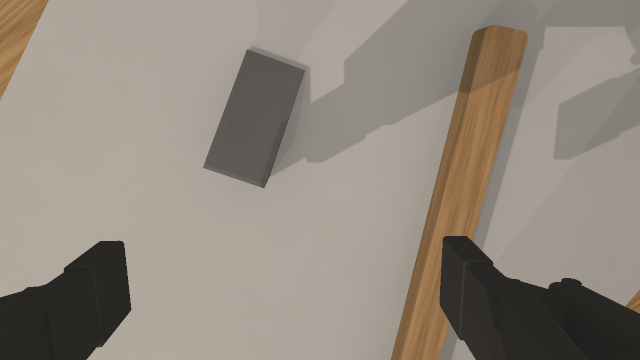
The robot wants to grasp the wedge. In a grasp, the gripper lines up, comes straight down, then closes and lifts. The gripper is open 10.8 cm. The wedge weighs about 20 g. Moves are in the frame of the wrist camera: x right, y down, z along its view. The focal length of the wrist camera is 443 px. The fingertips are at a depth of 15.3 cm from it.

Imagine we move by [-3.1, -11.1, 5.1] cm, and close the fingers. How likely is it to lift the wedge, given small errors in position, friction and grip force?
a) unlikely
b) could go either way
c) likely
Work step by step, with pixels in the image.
Open fingertips: [109, 12] and [343, 10]
Their height above the table: 0.5 cm
Way in: clear.
Between the pads: nothing. They close 1.0 cm to the side of it.
Answer: a

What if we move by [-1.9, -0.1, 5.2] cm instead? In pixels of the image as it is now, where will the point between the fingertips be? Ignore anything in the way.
[253, 247]

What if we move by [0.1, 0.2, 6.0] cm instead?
[296, 250]

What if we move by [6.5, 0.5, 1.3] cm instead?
[460, 279]

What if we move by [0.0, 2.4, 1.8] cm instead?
[289, 327]

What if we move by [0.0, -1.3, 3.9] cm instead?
[292, 225]

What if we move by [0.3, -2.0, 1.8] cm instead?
[296, 213]
